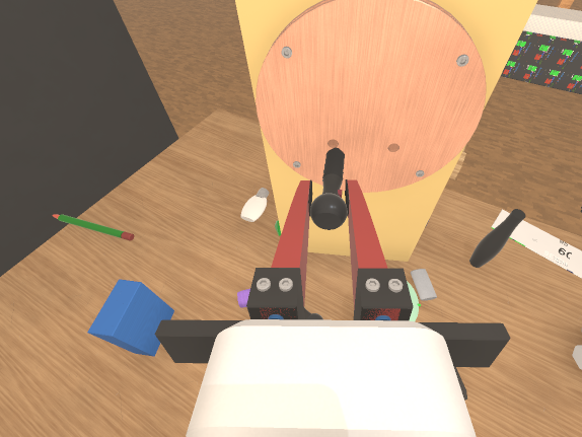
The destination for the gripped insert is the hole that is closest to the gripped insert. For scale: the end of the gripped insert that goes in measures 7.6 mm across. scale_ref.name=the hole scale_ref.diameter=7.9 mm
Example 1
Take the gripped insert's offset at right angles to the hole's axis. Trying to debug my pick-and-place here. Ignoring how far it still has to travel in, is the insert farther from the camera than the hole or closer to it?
Farther
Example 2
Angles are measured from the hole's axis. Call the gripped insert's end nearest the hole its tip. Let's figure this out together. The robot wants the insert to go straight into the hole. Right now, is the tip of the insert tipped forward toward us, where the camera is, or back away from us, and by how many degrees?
Back away from us, 4 degrees.
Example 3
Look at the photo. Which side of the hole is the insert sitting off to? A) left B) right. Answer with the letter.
B
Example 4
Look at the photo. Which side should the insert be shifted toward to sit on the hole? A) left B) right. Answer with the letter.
A
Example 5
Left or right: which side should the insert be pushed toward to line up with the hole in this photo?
left
